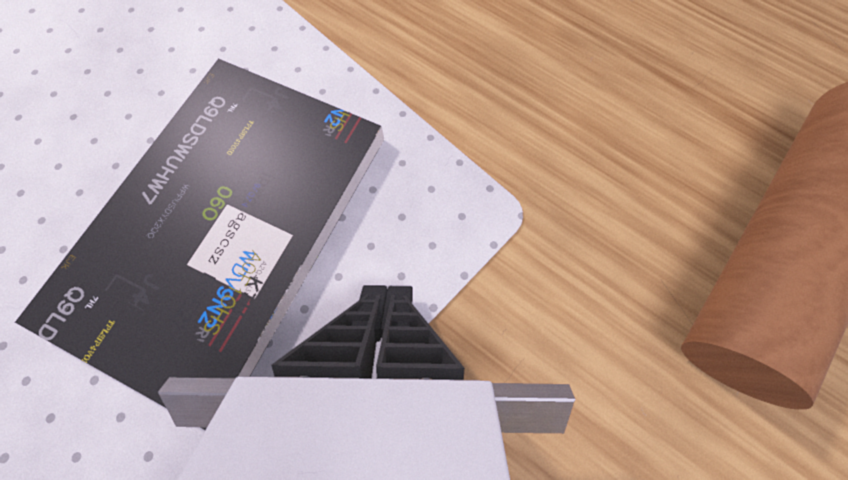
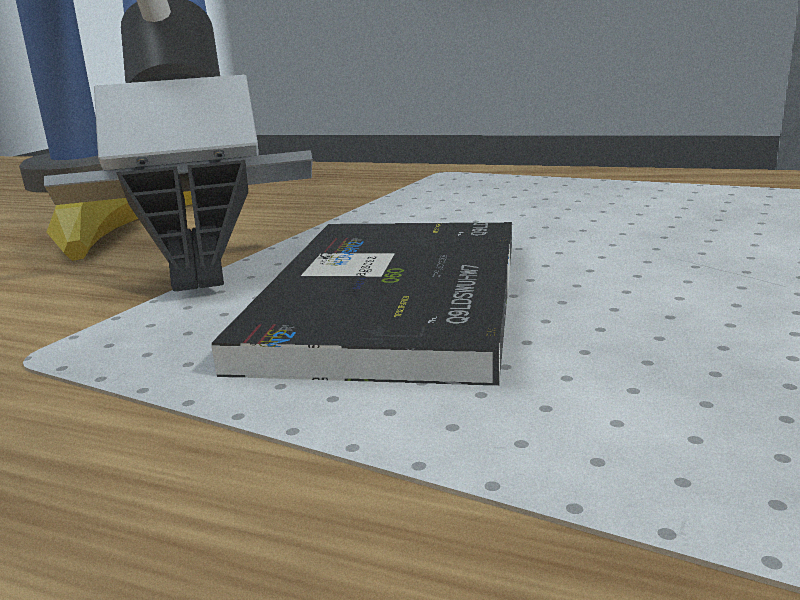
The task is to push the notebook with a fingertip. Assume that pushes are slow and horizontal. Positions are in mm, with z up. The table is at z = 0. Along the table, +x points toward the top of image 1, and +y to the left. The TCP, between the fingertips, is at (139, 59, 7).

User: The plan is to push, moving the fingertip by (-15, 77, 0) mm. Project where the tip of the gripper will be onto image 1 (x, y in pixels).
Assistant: (208, 326)

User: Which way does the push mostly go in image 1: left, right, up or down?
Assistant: left

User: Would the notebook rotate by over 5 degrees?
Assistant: Yes.

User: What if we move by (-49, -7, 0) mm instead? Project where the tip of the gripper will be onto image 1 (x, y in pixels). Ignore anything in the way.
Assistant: (401, 413)

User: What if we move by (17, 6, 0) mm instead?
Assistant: (376, 255)
